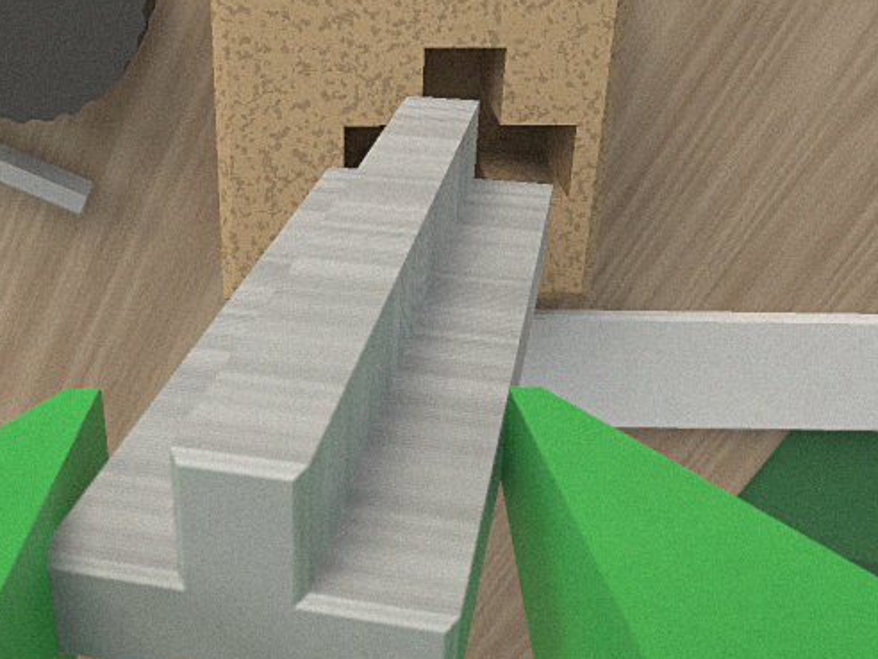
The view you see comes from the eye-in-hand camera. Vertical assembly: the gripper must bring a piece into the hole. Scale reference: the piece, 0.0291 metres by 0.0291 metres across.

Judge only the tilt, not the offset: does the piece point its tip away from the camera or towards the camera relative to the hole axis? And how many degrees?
away, 6°
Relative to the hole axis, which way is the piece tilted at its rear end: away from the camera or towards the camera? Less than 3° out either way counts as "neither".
towards
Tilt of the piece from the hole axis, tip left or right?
right
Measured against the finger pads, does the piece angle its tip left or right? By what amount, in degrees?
right, 15°
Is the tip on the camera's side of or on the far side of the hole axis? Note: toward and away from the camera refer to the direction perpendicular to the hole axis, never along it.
far side
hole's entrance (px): (458, 163)
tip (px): (437, 207)
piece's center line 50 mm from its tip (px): (357, 383)
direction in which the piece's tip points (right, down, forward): [0.24, -0.47, 0.85]
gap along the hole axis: 4 mm
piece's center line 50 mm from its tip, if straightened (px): (491, 399)
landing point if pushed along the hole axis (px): (435, 197)
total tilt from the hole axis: 15°
